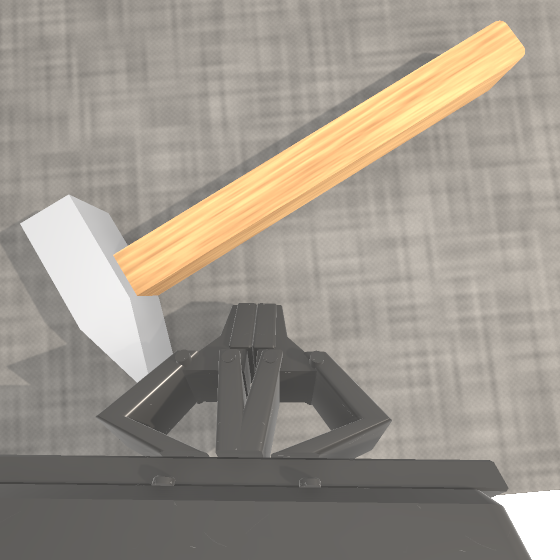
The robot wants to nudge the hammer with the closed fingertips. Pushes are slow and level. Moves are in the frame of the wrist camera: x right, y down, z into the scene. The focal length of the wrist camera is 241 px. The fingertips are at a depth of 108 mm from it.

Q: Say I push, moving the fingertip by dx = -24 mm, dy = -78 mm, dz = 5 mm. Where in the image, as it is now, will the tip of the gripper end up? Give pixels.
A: (207, 154)

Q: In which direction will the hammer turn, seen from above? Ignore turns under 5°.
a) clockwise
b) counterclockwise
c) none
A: b

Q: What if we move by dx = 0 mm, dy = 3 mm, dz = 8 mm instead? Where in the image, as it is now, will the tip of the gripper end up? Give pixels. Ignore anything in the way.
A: (260, 326)

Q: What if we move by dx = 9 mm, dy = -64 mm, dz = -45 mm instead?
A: (276, 106)

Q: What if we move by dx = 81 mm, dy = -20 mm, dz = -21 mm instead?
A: (478, 276)
